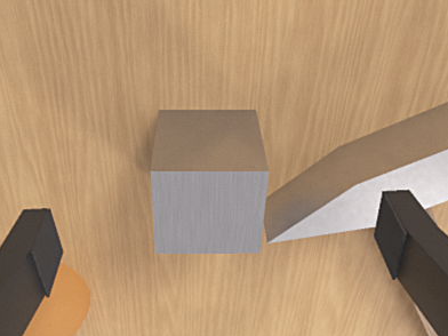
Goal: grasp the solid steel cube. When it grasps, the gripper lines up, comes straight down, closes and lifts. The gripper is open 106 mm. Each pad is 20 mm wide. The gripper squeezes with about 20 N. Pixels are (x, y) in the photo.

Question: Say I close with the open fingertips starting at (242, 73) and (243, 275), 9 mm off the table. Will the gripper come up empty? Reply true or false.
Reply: false
